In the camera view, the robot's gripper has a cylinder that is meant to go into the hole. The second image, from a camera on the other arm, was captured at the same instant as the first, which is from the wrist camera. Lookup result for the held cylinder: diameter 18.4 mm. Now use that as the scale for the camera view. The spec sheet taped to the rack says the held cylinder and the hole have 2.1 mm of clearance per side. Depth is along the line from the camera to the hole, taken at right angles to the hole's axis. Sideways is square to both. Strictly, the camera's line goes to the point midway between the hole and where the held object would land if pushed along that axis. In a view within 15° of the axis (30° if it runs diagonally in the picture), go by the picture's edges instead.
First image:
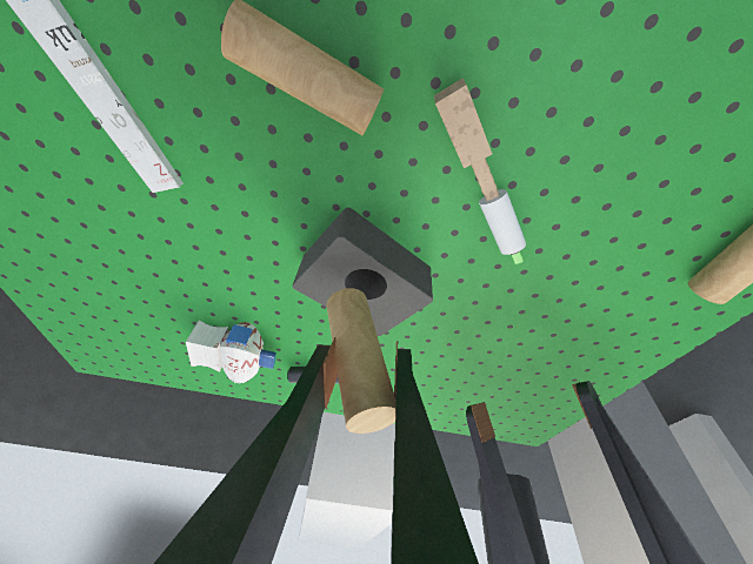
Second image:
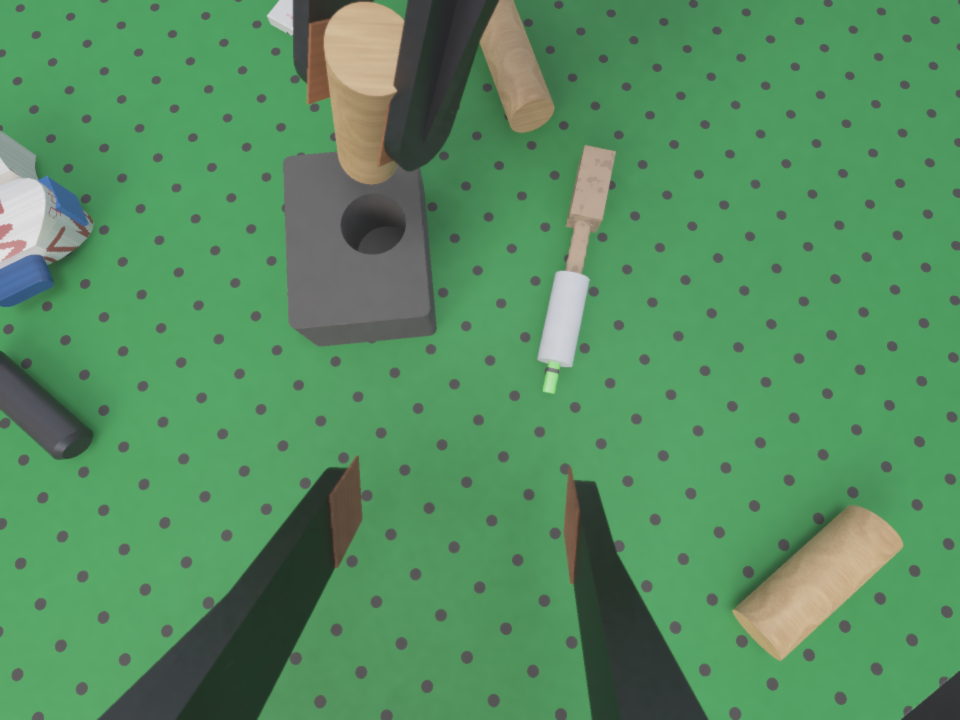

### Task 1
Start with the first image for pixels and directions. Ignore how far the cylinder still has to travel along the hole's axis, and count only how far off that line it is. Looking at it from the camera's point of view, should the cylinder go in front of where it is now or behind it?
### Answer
behind

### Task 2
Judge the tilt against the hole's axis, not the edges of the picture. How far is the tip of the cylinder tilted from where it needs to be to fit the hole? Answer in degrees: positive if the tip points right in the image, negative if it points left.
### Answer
-17°

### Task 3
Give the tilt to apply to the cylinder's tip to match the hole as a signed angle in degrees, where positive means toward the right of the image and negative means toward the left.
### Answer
+17°

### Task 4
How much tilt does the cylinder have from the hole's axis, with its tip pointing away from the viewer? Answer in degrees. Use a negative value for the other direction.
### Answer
3
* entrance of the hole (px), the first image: [365, 284]
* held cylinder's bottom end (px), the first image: [346, 303]
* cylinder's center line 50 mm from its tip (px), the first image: [370, 407]
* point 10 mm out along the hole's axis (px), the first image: [363, 298]
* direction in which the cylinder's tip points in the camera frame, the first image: [-0.23, -0.67, 0.71]
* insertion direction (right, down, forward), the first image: [0.08, -0.69, 0.72]
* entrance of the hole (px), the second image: [373, 223]
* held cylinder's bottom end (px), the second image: [368, 153]
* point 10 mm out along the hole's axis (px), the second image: [367, 209]
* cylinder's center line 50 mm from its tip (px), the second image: [371, 62]
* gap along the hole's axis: 22.8 mm
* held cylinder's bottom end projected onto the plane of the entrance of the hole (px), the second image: [382, 192]
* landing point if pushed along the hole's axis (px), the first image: [353, 269]

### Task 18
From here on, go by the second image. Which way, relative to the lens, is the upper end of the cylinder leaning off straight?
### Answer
Toward the lens

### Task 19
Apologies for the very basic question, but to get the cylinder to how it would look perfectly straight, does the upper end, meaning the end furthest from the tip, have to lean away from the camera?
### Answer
Yes

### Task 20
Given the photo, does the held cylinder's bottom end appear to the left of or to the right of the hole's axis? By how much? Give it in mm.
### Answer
right, 7.0 mm

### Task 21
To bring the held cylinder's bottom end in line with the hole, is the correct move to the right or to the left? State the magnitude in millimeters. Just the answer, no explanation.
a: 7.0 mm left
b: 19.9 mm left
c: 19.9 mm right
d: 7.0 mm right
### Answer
a
